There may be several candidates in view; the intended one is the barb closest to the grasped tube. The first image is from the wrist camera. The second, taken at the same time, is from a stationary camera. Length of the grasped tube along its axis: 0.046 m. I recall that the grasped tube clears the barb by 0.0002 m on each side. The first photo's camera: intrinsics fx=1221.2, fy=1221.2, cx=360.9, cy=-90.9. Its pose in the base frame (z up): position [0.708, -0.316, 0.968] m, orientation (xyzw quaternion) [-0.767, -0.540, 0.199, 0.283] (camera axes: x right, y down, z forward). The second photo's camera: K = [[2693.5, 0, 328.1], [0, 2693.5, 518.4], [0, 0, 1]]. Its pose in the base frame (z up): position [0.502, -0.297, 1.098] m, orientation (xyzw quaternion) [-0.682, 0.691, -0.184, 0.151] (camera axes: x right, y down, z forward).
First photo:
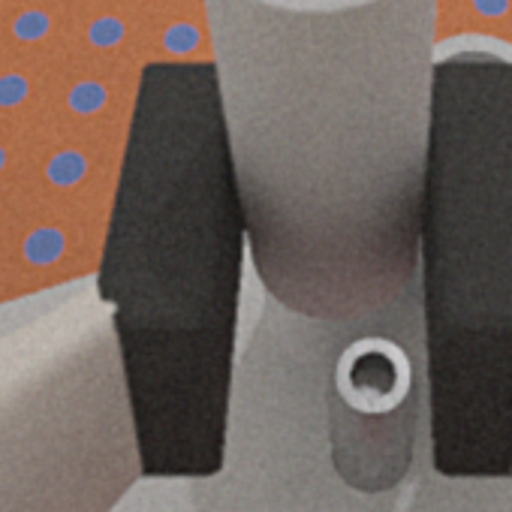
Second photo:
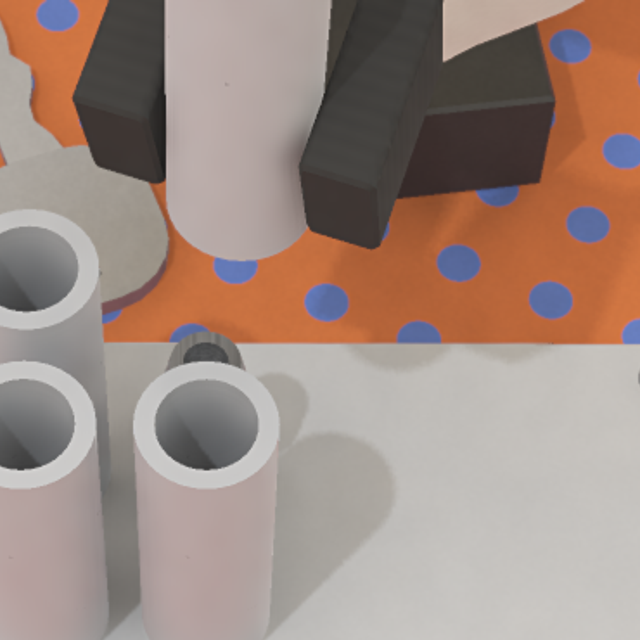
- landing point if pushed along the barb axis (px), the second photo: (236, 370)
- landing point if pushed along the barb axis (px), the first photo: (340, 376)
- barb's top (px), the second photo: (205, 362)
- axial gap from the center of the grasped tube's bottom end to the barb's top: 35 mm
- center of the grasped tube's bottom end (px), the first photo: (335, 238)
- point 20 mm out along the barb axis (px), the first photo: (374, 302)
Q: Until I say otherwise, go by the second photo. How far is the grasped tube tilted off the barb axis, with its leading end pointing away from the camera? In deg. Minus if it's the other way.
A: 0
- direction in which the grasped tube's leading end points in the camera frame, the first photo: [0.01, 0.64, 0.76]
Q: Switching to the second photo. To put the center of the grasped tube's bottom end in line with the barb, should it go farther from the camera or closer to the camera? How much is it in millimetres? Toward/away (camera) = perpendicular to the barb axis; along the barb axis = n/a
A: farther, 1 mm
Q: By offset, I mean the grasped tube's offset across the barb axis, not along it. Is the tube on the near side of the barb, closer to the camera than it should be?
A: Yes
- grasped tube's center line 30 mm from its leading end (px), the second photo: (247, 18)
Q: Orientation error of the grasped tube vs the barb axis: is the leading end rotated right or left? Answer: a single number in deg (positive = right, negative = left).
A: -1
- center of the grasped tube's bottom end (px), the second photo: (240, 199)
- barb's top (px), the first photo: (373, 374)
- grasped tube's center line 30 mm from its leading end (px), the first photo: (325, 54)
